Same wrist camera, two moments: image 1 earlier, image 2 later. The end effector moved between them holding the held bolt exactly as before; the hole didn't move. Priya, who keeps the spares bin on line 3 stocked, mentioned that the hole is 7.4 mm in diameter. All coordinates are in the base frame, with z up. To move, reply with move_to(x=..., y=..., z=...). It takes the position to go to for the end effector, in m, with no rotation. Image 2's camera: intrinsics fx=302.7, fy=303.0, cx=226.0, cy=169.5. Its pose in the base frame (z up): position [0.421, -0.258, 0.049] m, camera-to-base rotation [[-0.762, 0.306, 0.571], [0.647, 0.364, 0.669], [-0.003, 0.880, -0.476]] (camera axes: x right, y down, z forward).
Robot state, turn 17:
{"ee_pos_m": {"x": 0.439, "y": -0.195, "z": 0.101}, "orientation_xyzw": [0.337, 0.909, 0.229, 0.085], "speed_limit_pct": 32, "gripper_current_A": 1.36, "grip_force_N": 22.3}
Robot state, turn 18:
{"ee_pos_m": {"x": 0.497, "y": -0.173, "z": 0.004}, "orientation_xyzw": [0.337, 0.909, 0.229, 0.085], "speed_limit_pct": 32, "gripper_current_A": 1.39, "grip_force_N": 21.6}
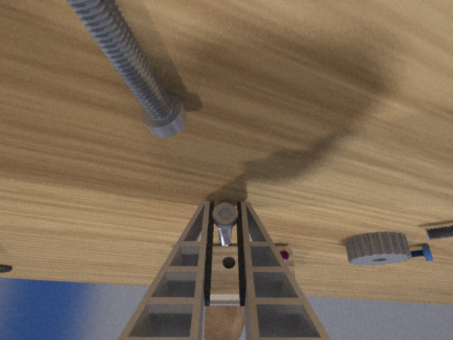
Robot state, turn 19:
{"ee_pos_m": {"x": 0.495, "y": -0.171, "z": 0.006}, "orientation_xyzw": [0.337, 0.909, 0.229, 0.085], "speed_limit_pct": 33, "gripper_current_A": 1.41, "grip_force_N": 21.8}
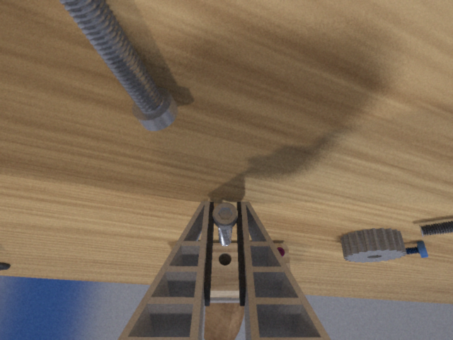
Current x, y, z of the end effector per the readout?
{"x": 0.495, "y": -0.171, "z": 0.006}
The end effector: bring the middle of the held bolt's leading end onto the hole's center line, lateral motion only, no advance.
move_to(x=0.495, y=-0.171, z=0.007)
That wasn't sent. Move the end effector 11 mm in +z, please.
move_to(x=0.495, y=-0.171, z=0.017)
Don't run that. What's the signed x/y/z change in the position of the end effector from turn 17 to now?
{"x": 0.056, "y": 0.024, "z": -0.095}
